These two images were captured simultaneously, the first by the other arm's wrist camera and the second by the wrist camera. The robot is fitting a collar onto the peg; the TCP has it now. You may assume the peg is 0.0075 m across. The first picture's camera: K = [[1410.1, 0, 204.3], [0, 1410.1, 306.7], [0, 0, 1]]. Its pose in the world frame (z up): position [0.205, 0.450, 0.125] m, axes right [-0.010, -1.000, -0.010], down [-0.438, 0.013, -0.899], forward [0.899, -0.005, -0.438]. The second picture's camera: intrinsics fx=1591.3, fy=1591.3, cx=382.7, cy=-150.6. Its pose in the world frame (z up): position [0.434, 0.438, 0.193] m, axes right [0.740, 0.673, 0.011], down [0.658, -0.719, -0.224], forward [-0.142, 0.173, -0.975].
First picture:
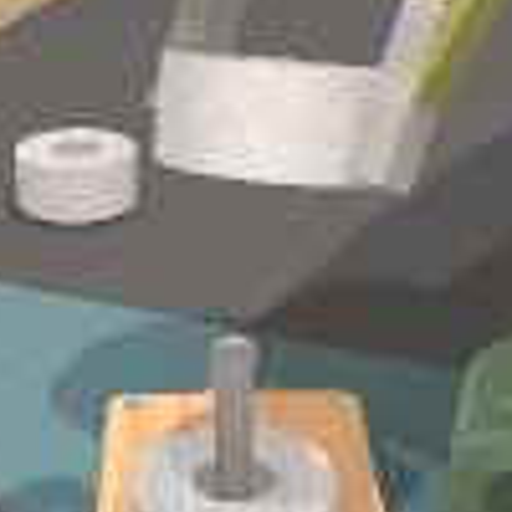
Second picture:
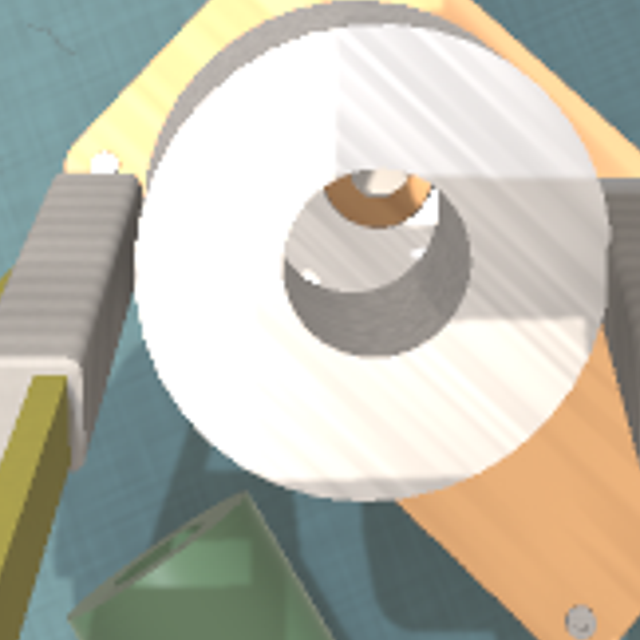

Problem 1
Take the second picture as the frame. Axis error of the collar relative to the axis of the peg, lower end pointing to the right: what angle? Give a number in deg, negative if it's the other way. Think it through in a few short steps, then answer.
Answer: Lower end at (354, 209)
10 mm back along its center line: (366, 237)
If it were straight, that would be at (354, 208)
The difference has a component of 12.3 px to the right
At about 11.43 px/mm, that's 12.3 / 11.43 = 1.1 mm
Its upper end leans asin(1.1 / 10) = 6° that way, so its lower end points to the left
So: -6
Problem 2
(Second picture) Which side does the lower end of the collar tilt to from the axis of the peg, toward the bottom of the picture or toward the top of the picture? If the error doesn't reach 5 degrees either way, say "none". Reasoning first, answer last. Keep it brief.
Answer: Lower end at (354, 209)
10 mm back along its center line: (366, 237)
If it were straight, that would be at (354, 208)
The difference has a component of 28.3 px toward the bottom of the picture
At about 11.74 px/mm, that's 28.3 / 11.74 = 2.4 mm
Its upper end leans asin(2.4 / 10) = 14° that way, so its lower end points toward the top of the picture
So: Up
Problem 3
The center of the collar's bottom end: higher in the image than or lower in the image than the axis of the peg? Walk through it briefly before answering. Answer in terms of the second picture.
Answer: Lower end at (354, 209), peg at (380, 160)
Gap along the axis ≈ 33.0 mm
Pushed straight on, it lands at (356, 210)
Its miss has a component of 49.5 px toward the bottom of the picture
Scale that way ≈ 8.94 px/mm
Offset = 49.5 / 8.94 = 5.5 mm
So: Lower
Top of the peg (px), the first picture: (234, 345)
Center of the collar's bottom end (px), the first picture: (268, 169)
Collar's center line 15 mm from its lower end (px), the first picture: (277, 81)
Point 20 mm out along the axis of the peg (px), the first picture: (234, 243)
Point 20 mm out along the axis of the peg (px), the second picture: (382, 154)
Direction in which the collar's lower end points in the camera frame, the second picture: [-0.12, -0.02, 0.99]
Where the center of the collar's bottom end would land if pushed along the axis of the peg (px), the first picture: (266, 340)
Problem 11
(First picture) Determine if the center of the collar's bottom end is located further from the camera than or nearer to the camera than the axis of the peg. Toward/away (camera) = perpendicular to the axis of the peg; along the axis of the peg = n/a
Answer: Further
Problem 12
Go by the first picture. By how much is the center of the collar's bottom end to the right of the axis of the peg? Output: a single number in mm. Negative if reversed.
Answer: 5.8
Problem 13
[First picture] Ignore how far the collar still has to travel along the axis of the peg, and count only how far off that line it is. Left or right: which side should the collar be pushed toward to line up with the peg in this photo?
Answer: left
